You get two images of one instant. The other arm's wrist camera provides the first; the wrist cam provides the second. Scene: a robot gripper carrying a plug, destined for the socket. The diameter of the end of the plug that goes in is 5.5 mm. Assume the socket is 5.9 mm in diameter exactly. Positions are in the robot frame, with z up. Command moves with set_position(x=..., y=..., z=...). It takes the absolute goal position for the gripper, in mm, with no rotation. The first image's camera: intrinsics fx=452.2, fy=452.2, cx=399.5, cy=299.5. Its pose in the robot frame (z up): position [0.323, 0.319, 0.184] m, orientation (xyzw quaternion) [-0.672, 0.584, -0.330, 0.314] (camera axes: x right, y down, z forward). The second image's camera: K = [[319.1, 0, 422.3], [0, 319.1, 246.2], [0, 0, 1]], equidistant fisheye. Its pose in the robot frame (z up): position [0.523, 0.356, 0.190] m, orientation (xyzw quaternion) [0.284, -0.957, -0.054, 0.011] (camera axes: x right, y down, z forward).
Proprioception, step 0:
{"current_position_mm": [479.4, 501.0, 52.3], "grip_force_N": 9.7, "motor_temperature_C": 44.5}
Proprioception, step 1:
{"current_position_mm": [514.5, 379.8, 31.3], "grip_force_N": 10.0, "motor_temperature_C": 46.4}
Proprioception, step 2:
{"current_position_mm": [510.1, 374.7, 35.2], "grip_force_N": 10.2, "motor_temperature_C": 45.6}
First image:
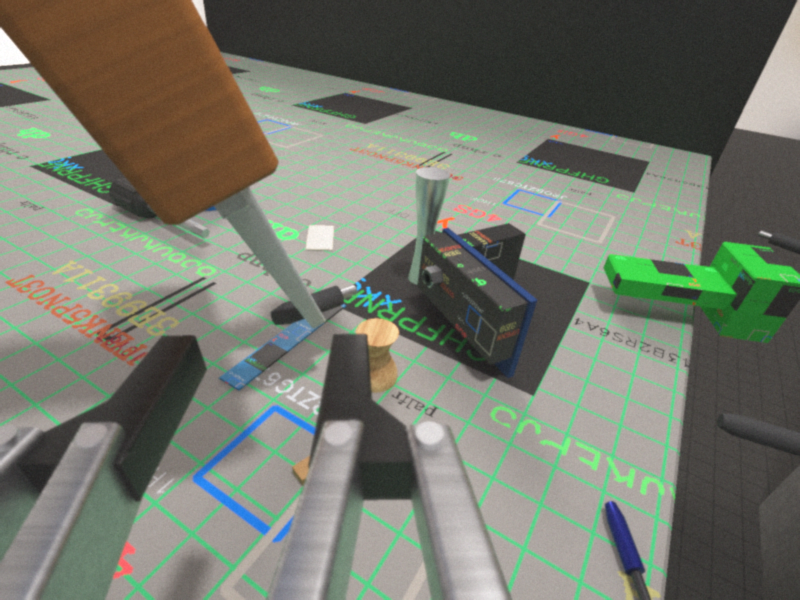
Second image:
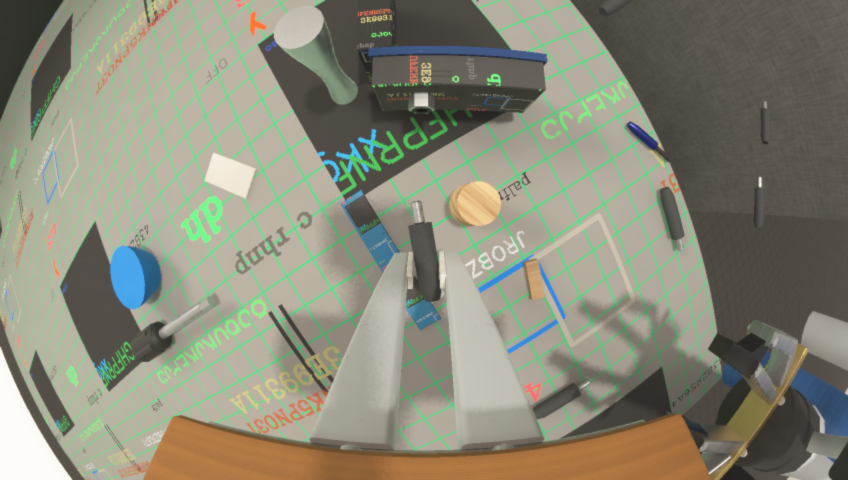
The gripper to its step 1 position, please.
set_position(x=514.5, y=379.8, z=31.3)
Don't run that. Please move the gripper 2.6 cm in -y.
set_position(x=510.1, y=348.7, z=35.2)
